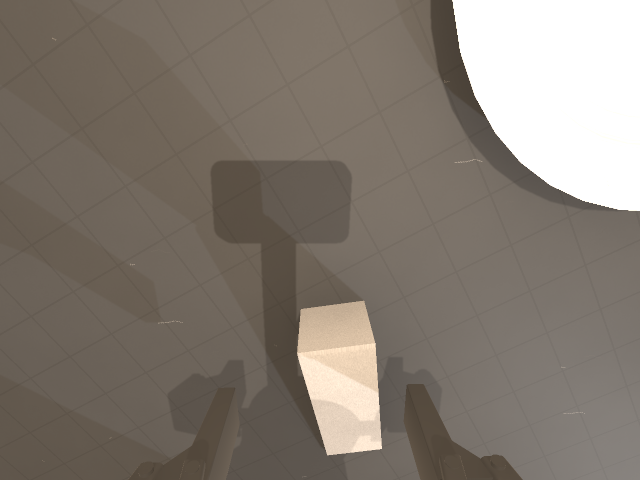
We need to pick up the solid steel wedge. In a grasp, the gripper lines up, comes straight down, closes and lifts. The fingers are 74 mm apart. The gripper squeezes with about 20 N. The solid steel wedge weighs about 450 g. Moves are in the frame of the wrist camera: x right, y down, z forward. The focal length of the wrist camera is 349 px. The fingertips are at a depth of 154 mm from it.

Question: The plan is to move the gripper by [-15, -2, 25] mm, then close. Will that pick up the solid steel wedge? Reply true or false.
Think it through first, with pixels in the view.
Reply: Open fingertips: [219, 380] and [363, 377]
Their height above the table: 6 mm
Way in: a finger hits the solid steel wedge at [370, 386].
Answer: false
